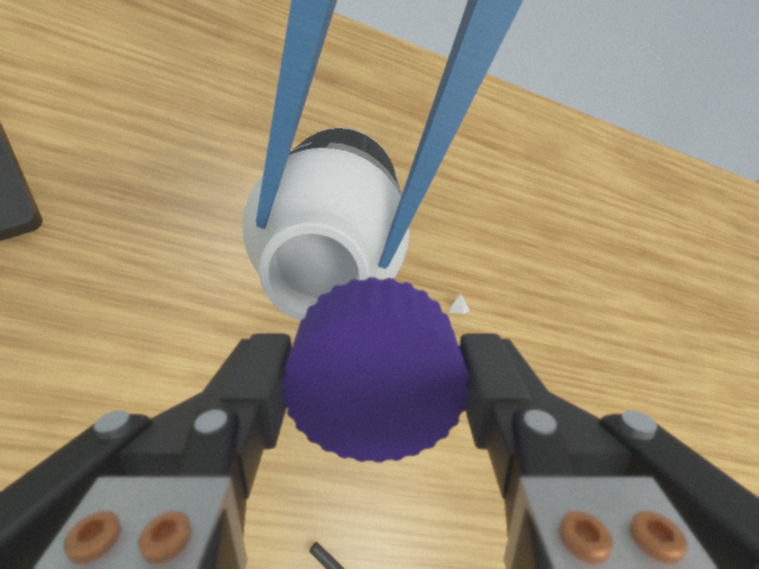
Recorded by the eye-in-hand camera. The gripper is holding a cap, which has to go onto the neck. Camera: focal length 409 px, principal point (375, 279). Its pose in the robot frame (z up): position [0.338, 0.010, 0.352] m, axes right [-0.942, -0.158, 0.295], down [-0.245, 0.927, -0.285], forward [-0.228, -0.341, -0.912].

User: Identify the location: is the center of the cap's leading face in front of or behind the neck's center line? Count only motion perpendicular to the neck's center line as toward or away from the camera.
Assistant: Behind
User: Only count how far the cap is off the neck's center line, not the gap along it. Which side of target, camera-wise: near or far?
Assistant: Far.
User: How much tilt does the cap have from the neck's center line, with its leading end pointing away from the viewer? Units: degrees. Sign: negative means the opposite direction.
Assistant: 0
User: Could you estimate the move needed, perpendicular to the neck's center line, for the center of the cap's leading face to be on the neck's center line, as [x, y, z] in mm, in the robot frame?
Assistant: [18.1, -1.1, -1.3]
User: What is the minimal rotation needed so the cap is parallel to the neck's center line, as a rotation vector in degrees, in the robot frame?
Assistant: [0, 0, 0]
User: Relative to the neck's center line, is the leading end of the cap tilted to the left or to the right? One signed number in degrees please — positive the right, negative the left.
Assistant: 1
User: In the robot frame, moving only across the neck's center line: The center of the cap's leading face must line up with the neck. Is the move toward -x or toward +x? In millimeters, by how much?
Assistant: +x, 18.1 mm
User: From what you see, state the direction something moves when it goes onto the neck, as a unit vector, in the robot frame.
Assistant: [-0.09, -0.70, -0.71]
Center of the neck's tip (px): (314, 276)
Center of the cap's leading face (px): (375, 348)
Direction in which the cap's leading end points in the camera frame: [0.00, -0.42, 0.91]
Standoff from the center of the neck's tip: 27.4 mm
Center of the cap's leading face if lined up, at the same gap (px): (298, 327)
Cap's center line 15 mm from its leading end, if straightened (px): (376, 392)
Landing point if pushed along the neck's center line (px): (374, 294)
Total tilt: 1°
